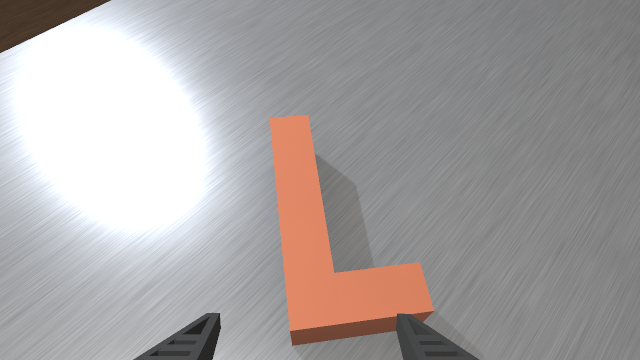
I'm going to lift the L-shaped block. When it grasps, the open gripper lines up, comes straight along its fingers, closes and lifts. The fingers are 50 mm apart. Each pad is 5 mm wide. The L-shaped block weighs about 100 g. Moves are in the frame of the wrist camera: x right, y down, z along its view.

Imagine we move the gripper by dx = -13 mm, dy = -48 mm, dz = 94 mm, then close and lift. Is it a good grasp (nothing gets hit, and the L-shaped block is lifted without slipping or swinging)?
No

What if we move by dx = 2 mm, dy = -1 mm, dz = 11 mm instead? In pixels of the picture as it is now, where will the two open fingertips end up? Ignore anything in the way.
[236, 303] and [396, 304]

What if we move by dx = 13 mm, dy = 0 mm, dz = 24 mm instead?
[276, 295] and [421, 296]

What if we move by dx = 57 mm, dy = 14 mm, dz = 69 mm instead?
[382, 298] and [491, 298]

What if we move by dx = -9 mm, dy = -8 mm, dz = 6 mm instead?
[196, 287] and [363, 288]
